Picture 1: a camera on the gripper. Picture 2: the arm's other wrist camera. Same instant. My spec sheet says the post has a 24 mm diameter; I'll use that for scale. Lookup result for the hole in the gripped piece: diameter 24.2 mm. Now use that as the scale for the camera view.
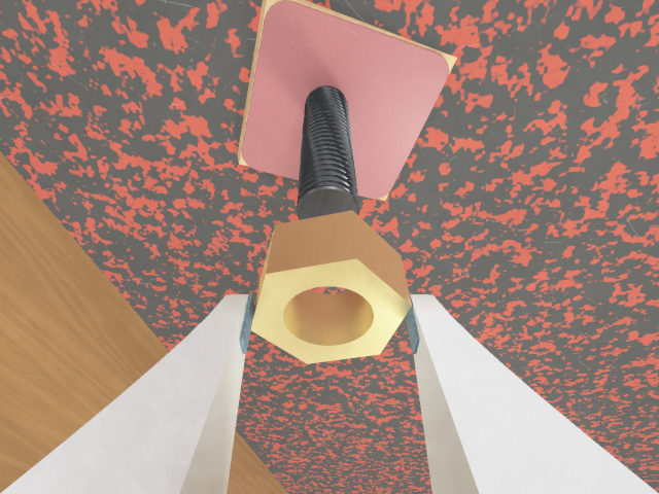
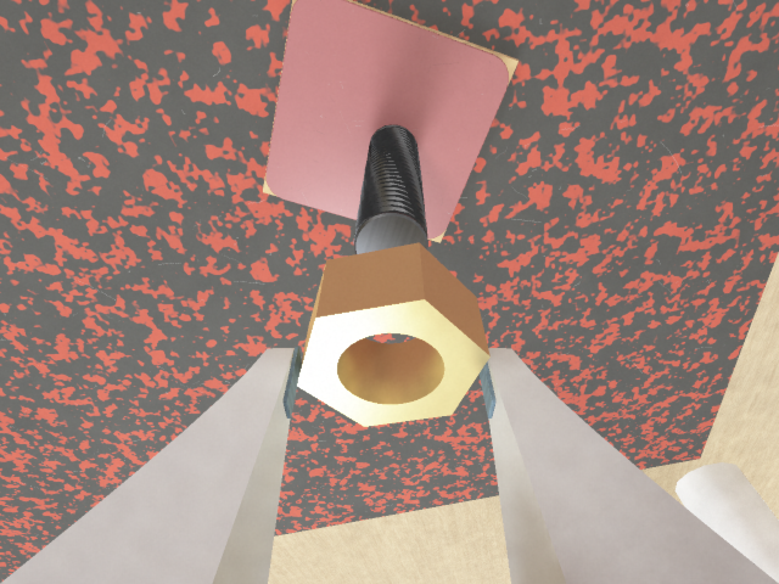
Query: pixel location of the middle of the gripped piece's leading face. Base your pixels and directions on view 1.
(328, 266)
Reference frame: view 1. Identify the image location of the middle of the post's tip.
(328, 213)
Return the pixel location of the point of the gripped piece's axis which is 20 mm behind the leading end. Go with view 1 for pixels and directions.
(328, 317)
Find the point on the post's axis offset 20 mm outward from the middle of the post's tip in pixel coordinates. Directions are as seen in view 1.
(328, 250)
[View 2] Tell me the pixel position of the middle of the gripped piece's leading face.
(390, 310)
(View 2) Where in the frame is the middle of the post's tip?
(391, 247)
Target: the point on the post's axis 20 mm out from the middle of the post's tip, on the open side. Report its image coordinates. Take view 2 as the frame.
(390, 284)
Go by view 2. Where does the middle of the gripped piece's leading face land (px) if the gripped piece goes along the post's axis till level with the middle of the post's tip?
(391, 253)
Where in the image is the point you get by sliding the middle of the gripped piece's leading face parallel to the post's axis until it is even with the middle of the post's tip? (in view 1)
(327, 209)
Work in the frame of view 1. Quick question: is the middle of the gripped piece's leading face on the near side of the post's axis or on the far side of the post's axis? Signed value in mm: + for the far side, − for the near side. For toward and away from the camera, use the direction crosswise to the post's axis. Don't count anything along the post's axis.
-2.0
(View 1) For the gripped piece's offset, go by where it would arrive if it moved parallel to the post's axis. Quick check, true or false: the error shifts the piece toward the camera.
True
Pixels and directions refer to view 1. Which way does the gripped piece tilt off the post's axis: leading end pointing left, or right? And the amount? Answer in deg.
Right, 1 deg
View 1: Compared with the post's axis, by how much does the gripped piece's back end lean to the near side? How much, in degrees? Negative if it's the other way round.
4
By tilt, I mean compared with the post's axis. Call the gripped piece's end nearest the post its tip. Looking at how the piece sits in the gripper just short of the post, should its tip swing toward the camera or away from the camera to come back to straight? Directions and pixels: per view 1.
Its tip should swing 4° toward the camera.
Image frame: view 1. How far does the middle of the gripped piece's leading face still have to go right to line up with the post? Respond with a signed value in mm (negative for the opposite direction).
0.2
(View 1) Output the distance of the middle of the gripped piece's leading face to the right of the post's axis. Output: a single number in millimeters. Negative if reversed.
-0.2
